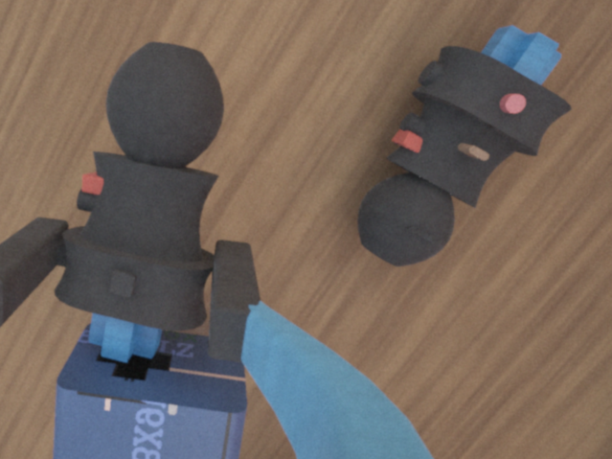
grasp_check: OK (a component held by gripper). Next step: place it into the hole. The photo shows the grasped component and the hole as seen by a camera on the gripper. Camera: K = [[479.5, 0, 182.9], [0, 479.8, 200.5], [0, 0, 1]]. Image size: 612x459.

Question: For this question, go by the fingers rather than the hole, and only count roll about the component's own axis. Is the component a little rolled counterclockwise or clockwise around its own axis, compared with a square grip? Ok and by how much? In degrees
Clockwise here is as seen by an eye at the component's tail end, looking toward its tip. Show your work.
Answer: Across its tip, its midline runs from (94, 337) to (154, 353)
Square in the fingers, that would run from (93, 339) to (154, 351)
So it's rolled about 6° clockwise
=> clockwise, 6°
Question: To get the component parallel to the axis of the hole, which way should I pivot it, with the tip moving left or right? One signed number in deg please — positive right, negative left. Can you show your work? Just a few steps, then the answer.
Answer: Tip at (123, 345)
50 mm back along its center line: (161, 128)
If it were straight, that would be at (142, 126)
The difference has a component of 19.6 px right
At about 4.8 px/mm, that's 19.6 / 4.8 = 4.1 mm
Its tail end leans asin(4.1 / 50) = 5° that way, so its tip points left
=> 5
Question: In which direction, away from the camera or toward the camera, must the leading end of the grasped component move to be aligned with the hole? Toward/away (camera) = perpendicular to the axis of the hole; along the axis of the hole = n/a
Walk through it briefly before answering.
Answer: Tip at (123, 345), hole at (135, 357)
Gap along the axis ≈ 2.2 mm
Pushed straight in, it lands at (123, 353)
Its miss has a component of 2.5 px away from the camera
Scale that way ≈ 2.45 px/mm
Offset = 2.5 / 2.45 = 1.0 mm
=> toward
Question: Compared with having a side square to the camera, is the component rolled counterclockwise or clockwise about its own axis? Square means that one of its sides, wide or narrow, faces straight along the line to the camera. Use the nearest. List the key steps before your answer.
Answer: Across its tip, its midline runs from (94, 337) to (154, 353)
Square to the camera, that would run from (92, 340) to (154, 349)
So it's rolled about 12° clockwise
=> clockwise
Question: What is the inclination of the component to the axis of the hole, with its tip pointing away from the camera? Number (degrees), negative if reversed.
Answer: -5
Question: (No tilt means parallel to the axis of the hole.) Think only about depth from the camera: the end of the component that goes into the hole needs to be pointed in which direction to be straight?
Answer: Away from the camera
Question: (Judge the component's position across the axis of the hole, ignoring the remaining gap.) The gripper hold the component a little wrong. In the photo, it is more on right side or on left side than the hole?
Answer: Left side
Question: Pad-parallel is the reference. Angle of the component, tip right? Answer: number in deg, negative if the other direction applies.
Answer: -4
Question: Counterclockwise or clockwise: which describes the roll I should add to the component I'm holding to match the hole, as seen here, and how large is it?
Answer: Counterclockwise, 6°.
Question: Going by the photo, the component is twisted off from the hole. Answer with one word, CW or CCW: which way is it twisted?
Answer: CW
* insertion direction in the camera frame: [-0.10, 0.96, 0.24]
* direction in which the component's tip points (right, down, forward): [-0.18, 0.97, 0.15]
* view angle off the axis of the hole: 58°
